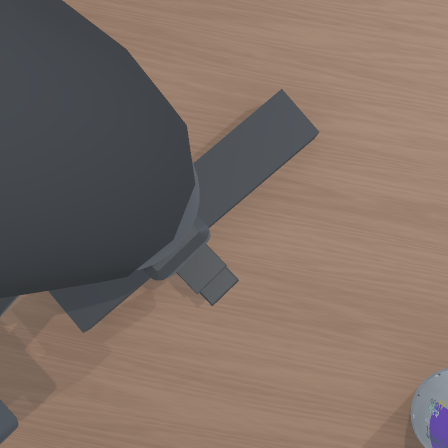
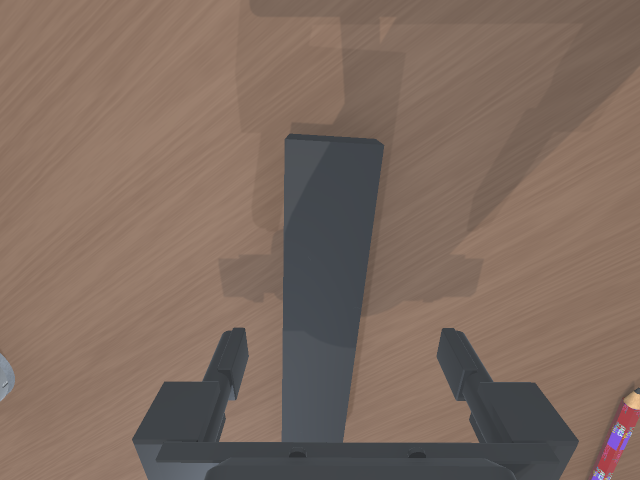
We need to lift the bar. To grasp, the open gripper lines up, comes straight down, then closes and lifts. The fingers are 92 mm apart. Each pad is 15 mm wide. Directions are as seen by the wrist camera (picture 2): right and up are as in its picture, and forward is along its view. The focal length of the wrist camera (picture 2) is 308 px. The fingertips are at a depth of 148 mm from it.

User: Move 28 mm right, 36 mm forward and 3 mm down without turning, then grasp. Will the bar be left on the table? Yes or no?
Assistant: Yes
